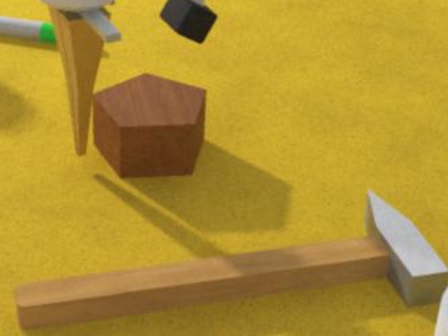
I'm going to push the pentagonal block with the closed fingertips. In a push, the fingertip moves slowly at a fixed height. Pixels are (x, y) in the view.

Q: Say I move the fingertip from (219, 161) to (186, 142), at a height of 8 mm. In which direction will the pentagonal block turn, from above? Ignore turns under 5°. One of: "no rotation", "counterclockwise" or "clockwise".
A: counterclockwise
